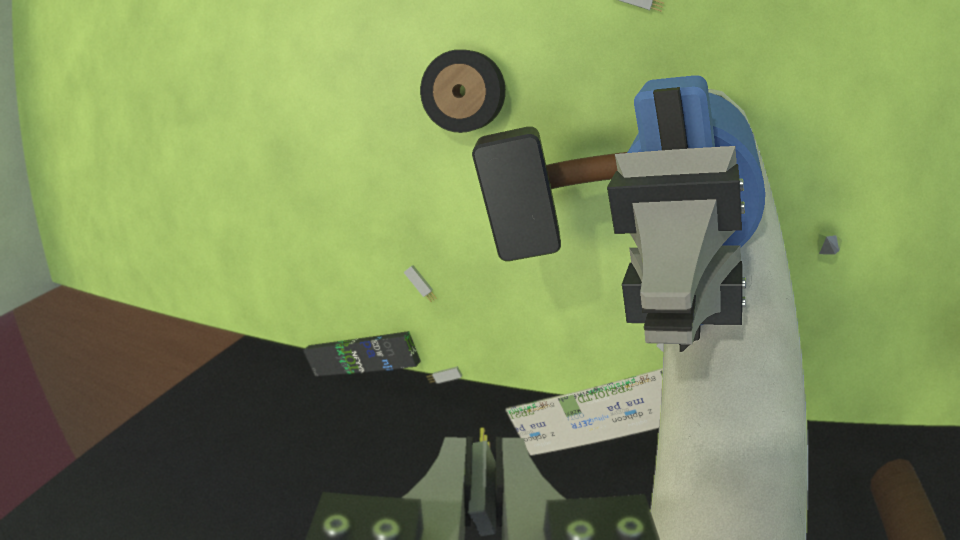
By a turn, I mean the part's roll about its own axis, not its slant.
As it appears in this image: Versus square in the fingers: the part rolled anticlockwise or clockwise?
anticlockwise
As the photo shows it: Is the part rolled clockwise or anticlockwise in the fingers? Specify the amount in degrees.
18° anticlockwise
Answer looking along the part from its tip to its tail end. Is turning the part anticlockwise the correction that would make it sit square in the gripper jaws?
yes
